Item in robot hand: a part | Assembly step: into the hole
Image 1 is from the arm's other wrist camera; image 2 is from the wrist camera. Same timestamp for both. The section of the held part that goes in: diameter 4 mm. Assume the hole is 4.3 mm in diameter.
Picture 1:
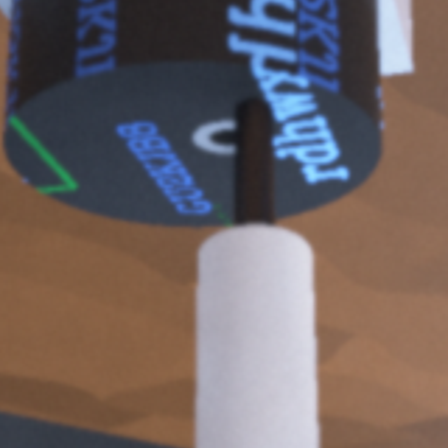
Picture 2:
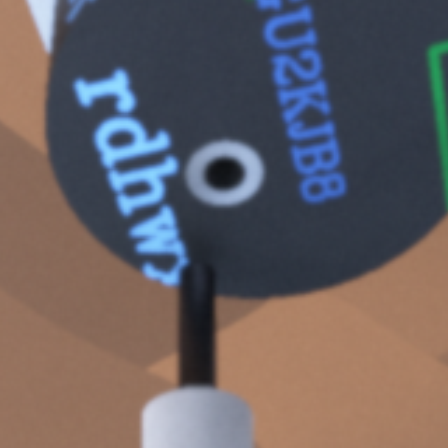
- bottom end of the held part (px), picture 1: [253, 105]
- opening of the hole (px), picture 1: [227, 137]
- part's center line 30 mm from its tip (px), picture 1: [255, 368]
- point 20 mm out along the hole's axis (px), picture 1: [226, 310]
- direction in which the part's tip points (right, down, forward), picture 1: [0.01, -0.90, 0.44]
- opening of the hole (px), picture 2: [224, 173]
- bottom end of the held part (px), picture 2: [196, 268]
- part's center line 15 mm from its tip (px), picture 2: [197, 391]
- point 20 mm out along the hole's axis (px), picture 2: [230, 314]
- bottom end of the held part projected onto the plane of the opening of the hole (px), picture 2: [196, 257]
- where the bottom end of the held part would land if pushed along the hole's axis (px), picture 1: [253, 90]
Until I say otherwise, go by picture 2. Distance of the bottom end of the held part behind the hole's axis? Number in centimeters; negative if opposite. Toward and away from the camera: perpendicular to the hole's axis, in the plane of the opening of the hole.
1.05
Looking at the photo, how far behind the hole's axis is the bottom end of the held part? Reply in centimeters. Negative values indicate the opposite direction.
1.05
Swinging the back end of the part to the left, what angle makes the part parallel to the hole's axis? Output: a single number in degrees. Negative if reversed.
-1
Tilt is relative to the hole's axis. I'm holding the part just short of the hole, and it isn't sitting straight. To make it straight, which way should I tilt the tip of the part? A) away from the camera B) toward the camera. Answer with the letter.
A
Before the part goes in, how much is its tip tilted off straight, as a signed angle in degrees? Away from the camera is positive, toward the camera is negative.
-11°
